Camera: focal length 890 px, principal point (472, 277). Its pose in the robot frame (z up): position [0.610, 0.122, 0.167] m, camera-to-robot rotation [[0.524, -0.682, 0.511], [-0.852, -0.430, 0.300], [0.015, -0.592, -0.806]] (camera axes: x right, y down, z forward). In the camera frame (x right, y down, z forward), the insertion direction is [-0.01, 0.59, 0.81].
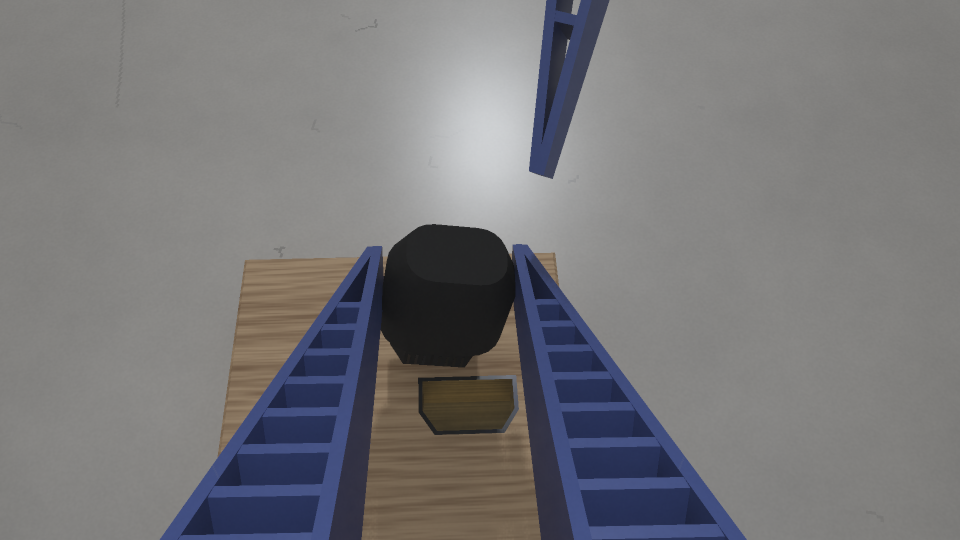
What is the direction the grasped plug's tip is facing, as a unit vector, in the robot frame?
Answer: [-0.07, 0.14, -0.99]
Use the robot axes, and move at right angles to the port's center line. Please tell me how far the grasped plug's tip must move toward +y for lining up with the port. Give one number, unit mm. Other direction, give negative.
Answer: -11.7
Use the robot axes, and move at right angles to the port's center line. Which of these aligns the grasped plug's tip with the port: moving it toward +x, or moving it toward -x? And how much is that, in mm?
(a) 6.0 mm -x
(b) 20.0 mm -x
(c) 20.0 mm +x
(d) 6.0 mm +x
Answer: a
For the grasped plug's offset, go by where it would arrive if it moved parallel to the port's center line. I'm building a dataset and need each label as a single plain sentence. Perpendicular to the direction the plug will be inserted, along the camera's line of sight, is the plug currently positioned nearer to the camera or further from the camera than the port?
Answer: It is positioned further from the camera.
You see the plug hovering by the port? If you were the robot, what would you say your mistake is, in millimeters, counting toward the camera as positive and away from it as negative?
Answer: -11.4 mm
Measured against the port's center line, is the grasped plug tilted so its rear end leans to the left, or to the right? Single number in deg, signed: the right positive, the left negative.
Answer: 9
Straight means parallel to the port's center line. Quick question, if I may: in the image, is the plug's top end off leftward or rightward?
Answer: It is off 9° rightward.
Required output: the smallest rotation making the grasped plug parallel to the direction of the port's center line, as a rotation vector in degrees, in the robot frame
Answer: [-8, -4, 0]
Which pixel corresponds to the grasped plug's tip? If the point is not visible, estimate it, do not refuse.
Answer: (433, 343)
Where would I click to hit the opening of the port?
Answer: (468, 404)
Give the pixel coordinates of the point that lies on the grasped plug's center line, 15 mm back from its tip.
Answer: (444, 300)
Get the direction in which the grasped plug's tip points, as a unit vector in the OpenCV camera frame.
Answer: [-0.17, 0.58, 0.80]
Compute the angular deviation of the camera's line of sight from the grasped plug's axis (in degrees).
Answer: 32
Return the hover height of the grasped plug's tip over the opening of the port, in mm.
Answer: 3.9
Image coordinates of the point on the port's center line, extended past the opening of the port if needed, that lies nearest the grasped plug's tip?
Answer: (468, 394)
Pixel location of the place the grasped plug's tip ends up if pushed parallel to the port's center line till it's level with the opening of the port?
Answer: (434, 353)
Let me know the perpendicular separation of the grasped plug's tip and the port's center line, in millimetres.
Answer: 13.2
